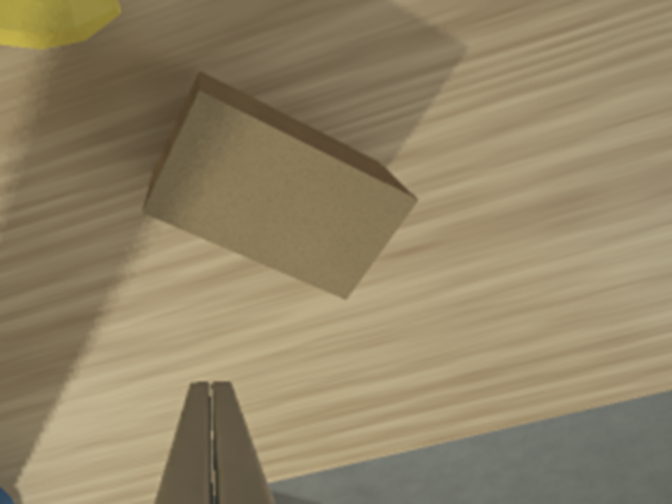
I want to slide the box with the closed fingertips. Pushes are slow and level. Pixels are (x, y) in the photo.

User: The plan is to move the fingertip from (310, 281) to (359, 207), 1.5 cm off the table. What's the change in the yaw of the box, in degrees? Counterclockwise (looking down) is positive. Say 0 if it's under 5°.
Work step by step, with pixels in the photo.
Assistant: In the photo, it goes mostly up.
The center of mass is at (272, 184). Projected to the push's height, it's at (269, 175).
The push's line passes right of the center of mass.
Pushing up, right of the center of mass, turns it counterclockwise.
Answer: 33
